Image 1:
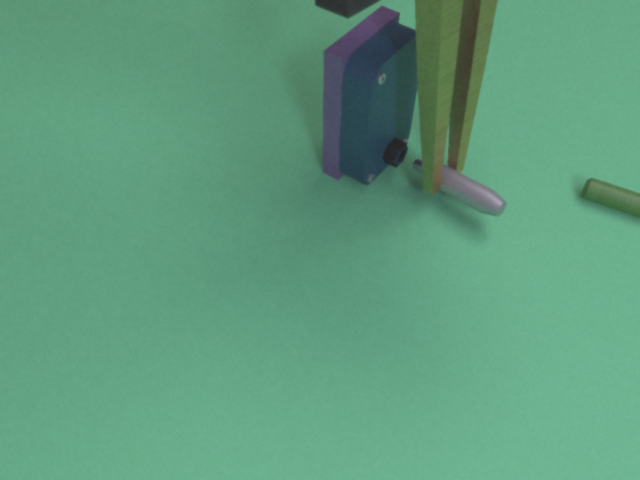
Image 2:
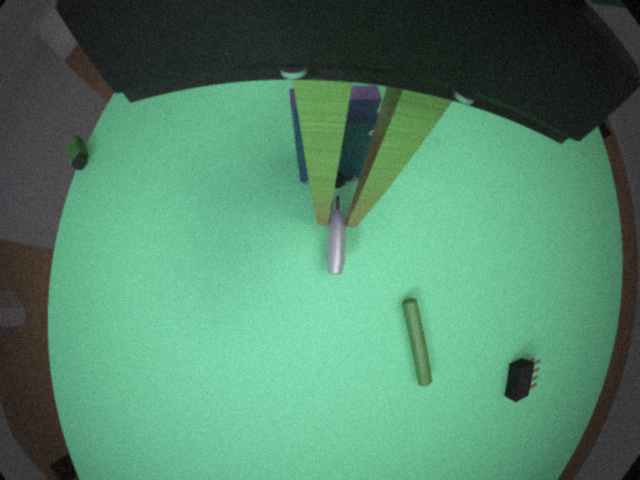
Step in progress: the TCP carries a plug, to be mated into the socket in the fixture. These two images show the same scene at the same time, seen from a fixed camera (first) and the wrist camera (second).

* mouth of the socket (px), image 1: [401, 155]
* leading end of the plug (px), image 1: [415, 163]
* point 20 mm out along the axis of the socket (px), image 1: [438, 174]
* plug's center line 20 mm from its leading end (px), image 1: [449, 181]
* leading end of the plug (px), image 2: [337, 197]
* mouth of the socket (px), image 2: [335, 185]
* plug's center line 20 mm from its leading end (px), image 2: [336, 227]
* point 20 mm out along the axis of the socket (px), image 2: [339, 216]
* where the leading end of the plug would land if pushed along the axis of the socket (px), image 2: [336, 186]
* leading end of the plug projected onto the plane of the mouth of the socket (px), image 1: [401, 156]
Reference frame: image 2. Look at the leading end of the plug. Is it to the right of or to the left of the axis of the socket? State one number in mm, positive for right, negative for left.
+0.3
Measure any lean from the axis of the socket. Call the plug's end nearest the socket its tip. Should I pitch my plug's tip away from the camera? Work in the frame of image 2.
No.
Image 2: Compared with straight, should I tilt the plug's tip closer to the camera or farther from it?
Closer to the camera.
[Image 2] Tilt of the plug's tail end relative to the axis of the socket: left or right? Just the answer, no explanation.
left
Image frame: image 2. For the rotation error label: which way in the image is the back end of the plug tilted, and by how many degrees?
Left, 8°
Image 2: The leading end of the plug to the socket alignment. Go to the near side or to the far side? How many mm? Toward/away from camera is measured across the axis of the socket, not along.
0.6 mm to the near side
